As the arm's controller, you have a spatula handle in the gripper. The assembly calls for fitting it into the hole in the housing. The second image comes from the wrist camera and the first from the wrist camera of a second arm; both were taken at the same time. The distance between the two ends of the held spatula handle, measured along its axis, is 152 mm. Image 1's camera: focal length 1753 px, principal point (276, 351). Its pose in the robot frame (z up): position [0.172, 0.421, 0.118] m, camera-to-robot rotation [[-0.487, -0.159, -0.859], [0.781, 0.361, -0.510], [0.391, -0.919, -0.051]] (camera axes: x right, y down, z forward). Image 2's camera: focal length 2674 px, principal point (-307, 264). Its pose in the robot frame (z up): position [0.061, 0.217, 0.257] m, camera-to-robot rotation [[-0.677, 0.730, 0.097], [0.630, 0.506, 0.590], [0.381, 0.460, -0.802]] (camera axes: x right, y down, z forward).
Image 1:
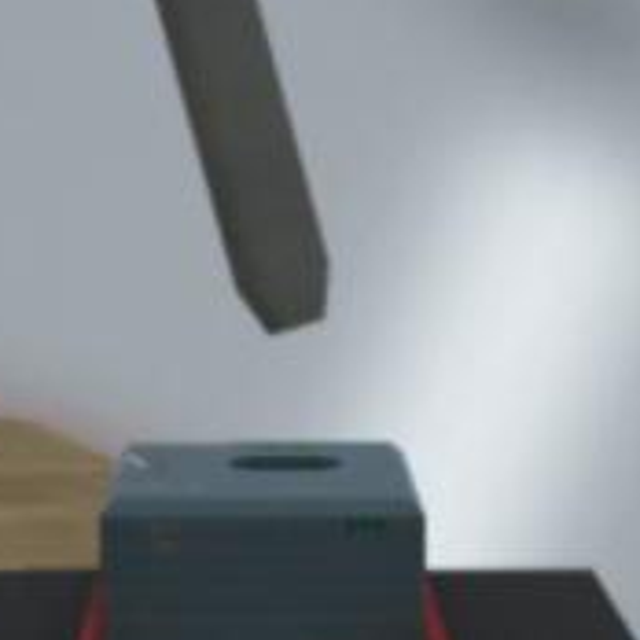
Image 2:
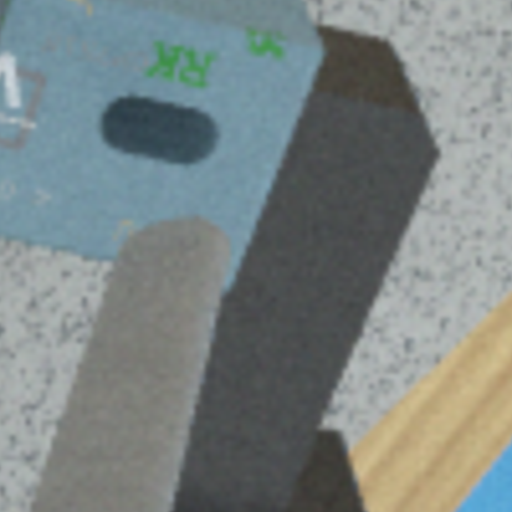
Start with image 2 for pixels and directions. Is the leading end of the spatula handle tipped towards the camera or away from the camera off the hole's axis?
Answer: away
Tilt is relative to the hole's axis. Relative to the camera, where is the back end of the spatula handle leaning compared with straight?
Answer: Toward the camera
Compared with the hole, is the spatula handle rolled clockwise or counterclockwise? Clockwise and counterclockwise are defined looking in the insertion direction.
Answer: counterclockwise
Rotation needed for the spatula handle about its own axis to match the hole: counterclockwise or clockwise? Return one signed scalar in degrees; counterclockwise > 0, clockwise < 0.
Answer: -28
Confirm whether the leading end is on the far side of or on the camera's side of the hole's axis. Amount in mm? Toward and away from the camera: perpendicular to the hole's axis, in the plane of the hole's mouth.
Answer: far side, 2.5 mm
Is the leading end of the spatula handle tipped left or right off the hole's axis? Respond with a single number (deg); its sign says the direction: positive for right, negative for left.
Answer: 11
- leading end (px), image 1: (297, 327)
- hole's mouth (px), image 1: (285, 463)
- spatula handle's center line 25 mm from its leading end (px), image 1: (210, 12)
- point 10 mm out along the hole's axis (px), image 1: (285, 339)
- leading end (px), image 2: (180, 232)
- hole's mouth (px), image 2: (158, 130)
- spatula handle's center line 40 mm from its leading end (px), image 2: (111, 467)
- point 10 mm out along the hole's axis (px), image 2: (176, 193)
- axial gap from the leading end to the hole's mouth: 11.4 mm
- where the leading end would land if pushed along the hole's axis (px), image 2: (160, 160)
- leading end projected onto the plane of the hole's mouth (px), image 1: (296, 470)
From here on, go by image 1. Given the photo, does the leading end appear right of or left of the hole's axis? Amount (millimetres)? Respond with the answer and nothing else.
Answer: right, 0.9 mm
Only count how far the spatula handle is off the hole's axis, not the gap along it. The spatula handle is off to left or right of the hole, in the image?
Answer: Right
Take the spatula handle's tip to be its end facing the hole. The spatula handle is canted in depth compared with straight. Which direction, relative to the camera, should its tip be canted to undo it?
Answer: Away from the camera
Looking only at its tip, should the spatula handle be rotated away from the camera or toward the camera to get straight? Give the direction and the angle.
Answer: Away from the camera, 4°
